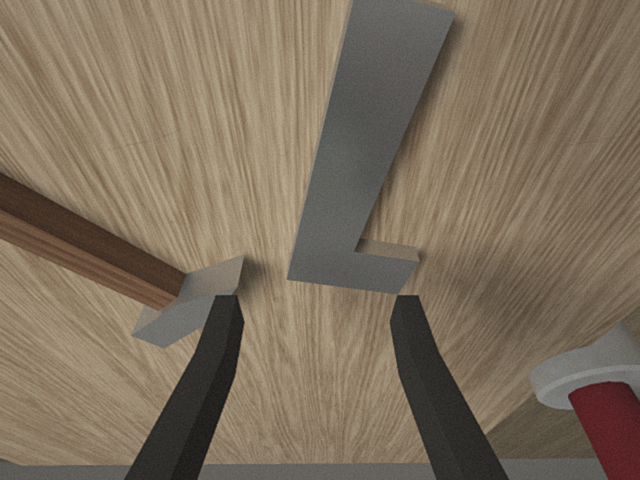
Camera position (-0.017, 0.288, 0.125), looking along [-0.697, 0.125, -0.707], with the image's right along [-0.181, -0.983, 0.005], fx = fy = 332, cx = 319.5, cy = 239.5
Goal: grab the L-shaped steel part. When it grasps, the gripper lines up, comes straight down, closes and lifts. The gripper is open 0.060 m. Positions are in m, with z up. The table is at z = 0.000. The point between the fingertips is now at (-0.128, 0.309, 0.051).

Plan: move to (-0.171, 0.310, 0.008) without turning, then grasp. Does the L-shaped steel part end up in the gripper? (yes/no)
no

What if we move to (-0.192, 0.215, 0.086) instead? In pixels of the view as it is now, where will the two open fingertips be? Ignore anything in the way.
(493, 439) and (635, 439)

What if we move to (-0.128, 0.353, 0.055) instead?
(136, 328) and (284, 328)

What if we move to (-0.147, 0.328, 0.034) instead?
(222, 303) and (347, 303)

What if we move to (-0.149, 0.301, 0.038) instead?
(278, 307) and (407, 307)

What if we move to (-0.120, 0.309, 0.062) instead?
(228, 323) and (396, 323)

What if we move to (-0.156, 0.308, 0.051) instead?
(264, 343) and (396, 343)
